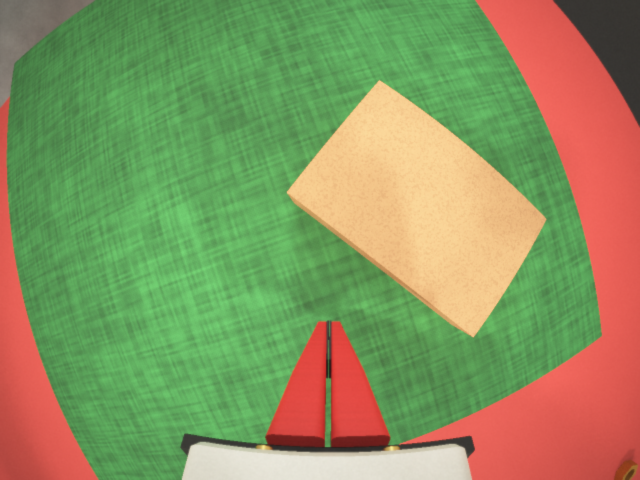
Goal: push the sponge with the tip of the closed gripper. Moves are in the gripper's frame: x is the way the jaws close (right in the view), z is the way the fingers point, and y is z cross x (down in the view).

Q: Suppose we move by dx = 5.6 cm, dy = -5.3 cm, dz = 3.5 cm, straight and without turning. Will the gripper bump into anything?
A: Yes.
